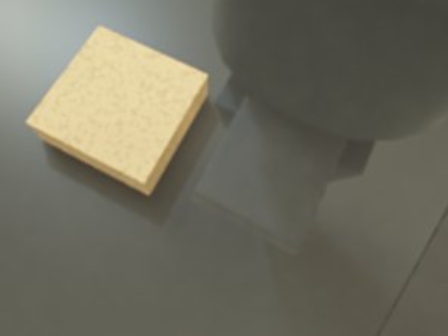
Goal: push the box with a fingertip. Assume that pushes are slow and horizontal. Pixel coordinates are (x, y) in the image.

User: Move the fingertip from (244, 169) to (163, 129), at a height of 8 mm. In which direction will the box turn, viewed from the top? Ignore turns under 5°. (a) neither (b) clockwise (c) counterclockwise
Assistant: a
